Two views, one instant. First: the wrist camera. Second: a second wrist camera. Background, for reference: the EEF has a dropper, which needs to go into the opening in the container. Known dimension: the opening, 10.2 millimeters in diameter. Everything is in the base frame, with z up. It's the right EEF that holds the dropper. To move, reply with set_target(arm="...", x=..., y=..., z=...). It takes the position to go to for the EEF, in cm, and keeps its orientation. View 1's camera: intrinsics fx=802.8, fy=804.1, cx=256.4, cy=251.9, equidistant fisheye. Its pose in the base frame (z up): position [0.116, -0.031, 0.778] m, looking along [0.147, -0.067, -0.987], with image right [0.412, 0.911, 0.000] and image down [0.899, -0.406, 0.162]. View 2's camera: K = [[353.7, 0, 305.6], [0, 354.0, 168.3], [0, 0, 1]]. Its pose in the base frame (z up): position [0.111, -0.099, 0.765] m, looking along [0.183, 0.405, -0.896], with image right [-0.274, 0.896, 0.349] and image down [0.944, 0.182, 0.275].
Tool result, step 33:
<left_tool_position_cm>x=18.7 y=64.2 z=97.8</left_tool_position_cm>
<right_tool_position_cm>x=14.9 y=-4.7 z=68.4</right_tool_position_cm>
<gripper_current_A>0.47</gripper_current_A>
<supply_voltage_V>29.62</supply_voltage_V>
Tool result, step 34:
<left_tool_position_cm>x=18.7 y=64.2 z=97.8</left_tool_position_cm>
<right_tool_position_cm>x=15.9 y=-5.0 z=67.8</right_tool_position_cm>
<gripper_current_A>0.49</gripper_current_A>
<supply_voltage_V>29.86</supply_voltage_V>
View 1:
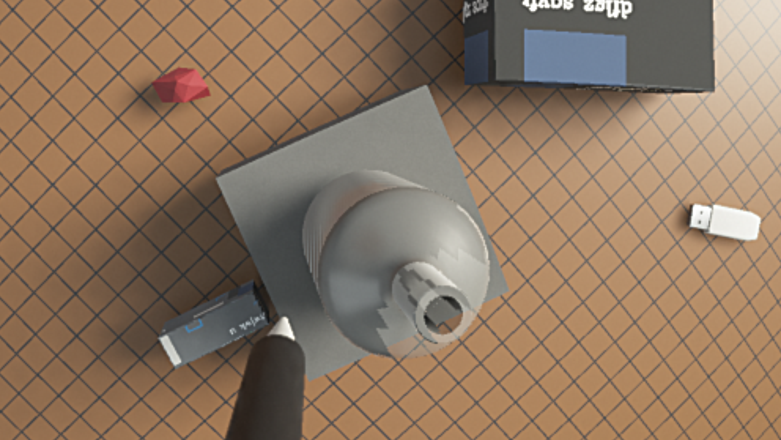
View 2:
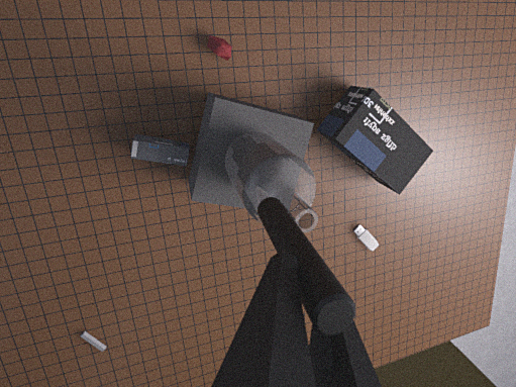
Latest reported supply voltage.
29.86 V
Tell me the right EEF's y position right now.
-5.0 cm
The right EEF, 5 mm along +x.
set_target(arm="right", x=16.4, y=-5.0, z=67.8)
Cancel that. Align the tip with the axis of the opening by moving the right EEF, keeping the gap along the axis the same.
set_target(arm="right", x=17.6, y=-1.3, z=67.8)
